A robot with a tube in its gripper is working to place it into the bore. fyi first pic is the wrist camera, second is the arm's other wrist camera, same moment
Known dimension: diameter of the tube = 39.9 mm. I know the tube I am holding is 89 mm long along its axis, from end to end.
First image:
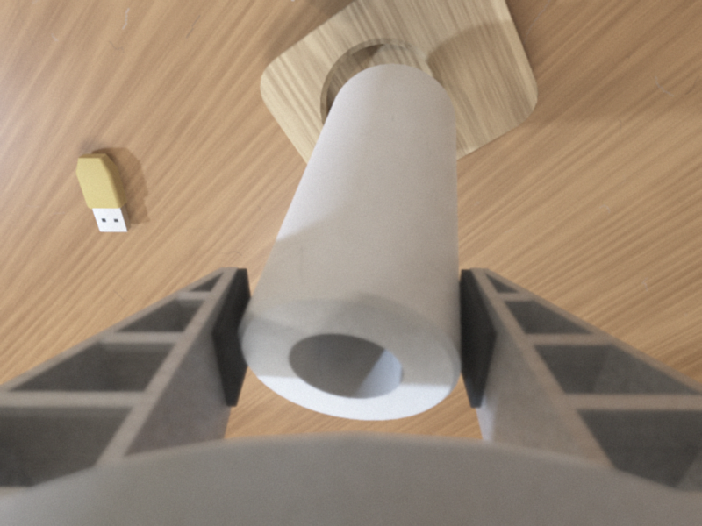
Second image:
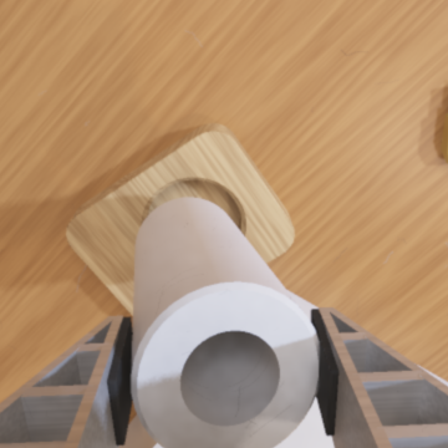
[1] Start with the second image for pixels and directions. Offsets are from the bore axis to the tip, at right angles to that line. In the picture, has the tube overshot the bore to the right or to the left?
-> It has overshot to the left.
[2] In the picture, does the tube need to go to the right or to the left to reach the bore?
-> It needs to go to the right.
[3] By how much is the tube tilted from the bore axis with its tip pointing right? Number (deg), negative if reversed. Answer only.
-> -7
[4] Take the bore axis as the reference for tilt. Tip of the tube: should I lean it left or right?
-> Right.
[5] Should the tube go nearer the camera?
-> No
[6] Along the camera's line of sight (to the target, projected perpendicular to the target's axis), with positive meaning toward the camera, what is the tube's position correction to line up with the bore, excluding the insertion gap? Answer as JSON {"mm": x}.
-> {"mm": -1.1}
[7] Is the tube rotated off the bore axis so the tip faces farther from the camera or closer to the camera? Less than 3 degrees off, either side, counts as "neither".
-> farther
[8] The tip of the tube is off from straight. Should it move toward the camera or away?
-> toward
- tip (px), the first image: (391, 127)
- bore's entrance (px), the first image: (382, 107)
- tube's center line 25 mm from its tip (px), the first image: (383, 170)
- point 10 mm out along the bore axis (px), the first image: (384, 115)
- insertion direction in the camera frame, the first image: [0.01, -0.54, 0.84]
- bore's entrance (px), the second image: (194, 226)
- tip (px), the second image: (187, 248)
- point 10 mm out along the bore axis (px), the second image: (193, 237)
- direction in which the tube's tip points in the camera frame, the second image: [-0.17, -0.12, 0.98]
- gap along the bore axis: 0.0209 m
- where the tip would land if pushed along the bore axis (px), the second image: (189, 223)
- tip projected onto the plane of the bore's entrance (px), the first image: (387, 111)
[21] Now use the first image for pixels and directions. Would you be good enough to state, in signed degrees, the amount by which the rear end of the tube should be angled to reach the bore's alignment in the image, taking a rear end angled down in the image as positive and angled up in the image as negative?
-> -12°
